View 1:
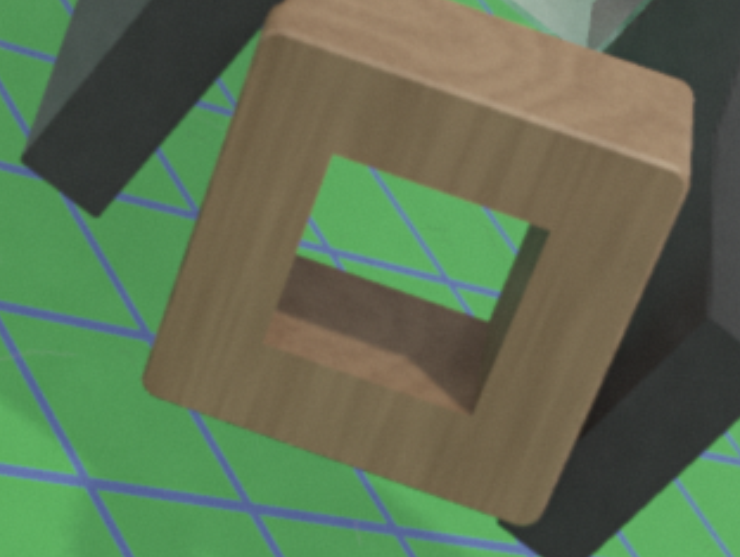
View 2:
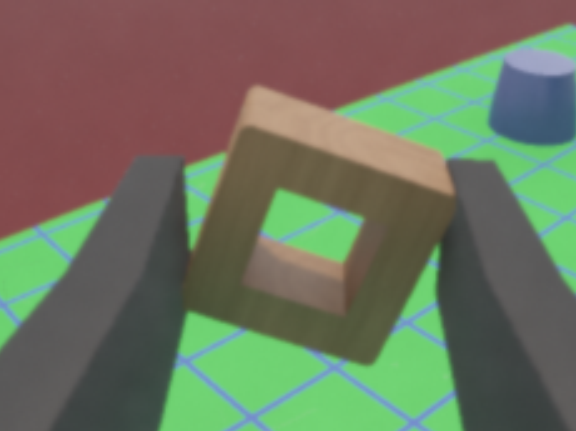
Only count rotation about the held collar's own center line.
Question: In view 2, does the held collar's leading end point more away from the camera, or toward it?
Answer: Away
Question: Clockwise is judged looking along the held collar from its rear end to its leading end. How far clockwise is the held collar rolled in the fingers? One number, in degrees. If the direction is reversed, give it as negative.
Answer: 20
